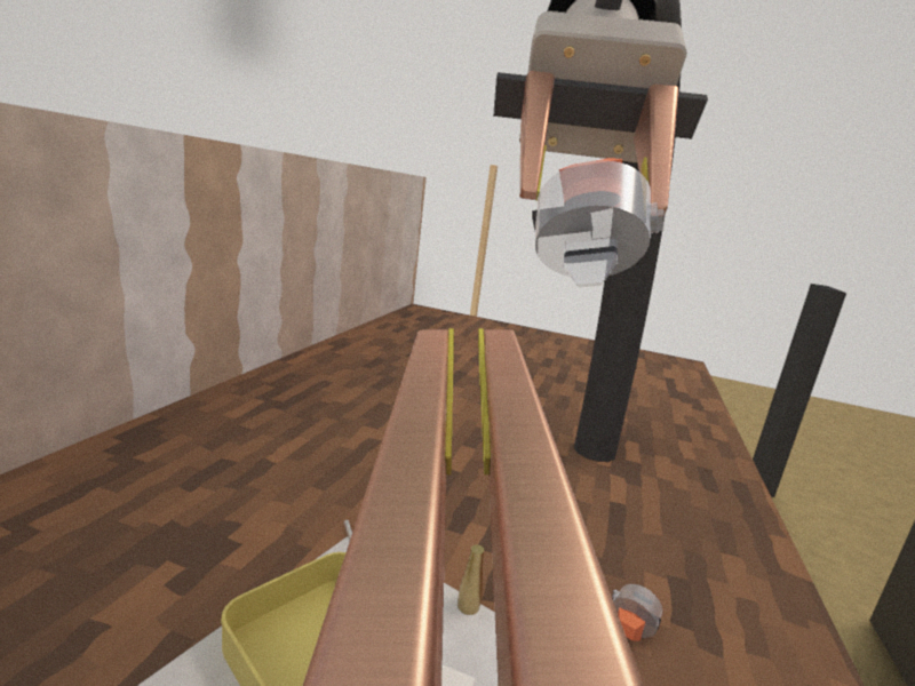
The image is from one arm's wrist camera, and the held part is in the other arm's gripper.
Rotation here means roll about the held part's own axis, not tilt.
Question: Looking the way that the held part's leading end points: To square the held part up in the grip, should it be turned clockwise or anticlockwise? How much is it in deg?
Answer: 19° anticlockwise
